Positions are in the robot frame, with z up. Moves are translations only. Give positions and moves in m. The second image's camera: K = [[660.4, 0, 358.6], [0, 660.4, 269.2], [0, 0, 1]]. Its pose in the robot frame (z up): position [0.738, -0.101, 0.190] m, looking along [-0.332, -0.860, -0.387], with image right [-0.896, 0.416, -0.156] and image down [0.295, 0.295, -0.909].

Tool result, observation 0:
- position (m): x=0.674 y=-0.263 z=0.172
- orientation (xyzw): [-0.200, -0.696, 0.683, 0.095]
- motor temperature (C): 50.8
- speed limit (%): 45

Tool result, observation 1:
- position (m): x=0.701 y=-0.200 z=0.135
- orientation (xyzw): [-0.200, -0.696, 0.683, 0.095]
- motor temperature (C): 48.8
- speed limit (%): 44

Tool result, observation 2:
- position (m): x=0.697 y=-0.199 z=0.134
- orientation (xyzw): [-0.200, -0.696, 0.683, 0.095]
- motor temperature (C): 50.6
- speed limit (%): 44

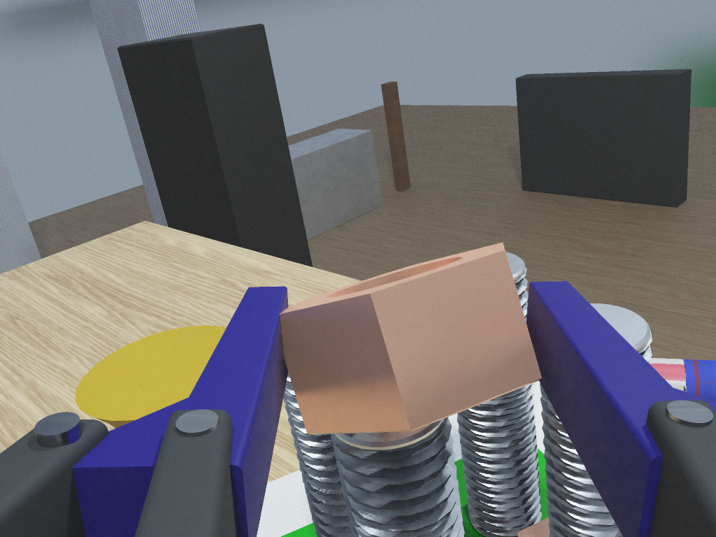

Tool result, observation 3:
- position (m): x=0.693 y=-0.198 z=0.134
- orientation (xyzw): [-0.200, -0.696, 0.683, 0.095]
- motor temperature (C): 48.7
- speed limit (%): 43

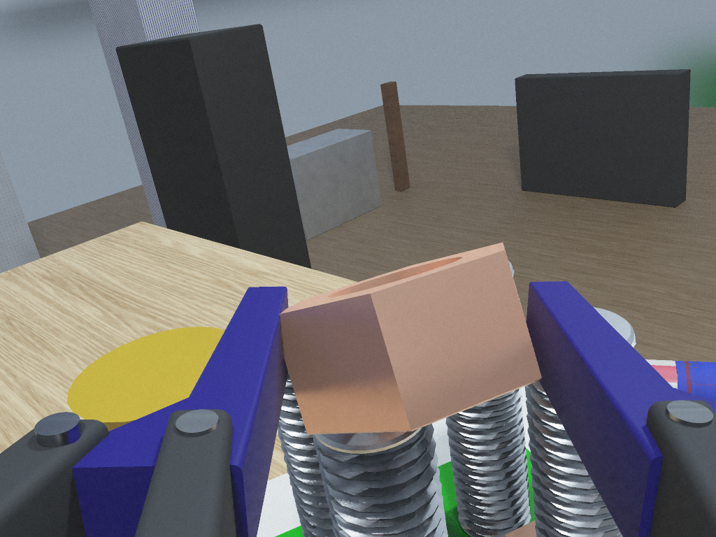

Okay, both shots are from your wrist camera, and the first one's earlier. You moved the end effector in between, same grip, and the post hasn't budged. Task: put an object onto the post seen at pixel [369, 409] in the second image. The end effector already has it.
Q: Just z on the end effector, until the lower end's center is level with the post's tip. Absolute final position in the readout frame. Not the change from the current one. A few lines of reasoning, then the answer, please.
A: Now at x=0.693 y=-0.198 z=0.134
Move by x=0.000 y=0.000 z=-0.010
x: 0.693 + 0.000 = 0.693
y: -0.198 + 0.000 = -0.198
z: 0.134 - 0.010 = 0.124
Answer: x=0.693 y=-0.198 z=0.124

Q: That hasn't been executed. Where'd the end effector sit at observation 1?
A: x=0.701 y=-0.200 z=0.135

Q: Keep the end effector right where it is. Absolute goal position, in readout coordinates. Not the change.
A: x=0.693 y=-0.198 z=0.134
